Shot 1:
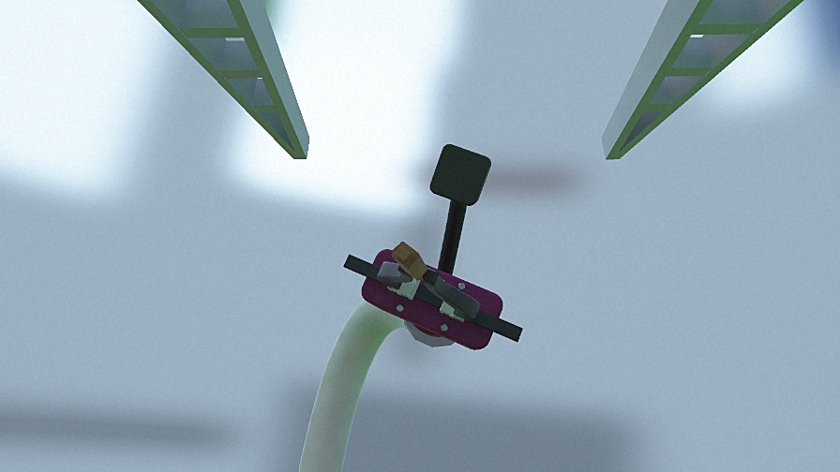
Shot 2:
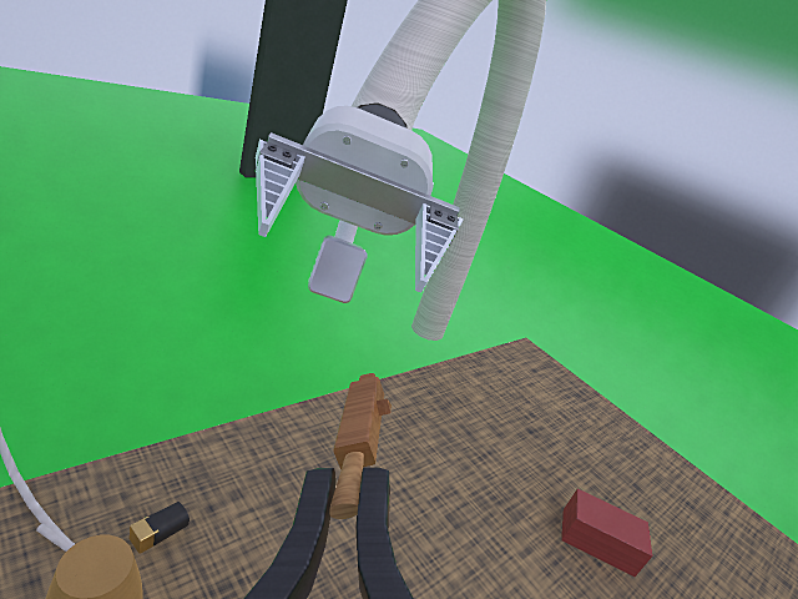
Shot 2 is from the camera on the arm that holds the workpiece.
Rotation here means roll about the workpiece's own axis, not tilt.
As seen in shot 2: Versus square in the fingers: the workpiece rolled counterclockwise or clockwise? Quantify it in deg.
counterclockwise, 15°
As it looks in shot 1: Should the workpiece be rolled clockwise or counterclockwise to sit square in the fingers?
counterclockwise
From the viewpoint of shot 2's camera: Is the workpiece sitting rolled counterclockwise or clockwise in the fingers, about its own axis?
counterclockwise
